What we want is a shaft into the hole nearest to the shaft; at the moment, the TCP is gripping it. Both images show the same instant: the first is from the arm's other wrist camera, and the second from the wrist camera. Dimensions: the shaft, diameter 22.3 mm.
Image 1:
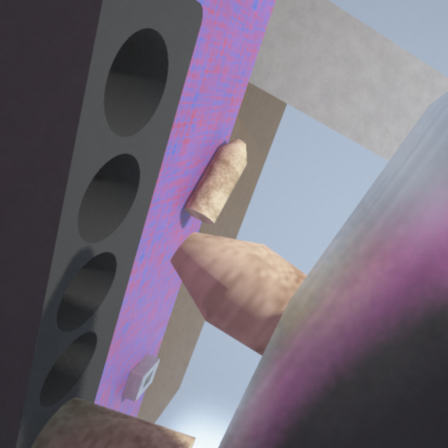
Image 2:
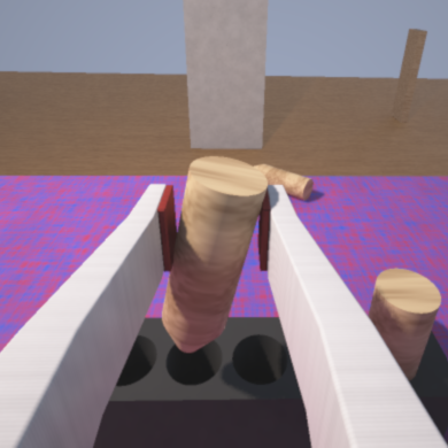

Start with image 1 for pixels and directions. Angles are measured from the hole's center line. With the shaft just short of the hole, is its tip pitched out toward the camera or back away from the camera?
Out toward the camera
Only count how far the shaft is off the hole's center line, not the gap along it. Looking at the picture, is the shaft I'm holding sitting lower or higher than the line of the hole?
lower
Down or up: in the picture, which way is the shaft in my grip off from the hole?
down
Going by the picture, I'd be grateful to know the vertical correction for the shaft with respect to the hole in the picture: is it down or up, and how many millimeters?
Up, 3.2 mm
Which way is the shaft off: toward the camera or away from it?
Toward the camera, 7.3 mm.
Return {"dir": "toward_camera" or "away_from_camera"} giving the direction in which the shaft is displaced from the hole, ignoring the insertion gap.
{"dir": "toward_camera"}
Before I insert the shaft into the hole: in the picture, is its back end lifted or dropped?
Dropped
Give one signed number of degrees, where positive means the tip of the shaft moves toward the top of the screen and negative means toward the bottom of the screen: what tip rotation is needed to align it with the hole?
-10.9
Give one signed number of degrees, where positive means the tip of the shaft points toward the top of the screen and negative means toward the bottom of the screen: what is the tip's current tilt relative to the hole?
10.9
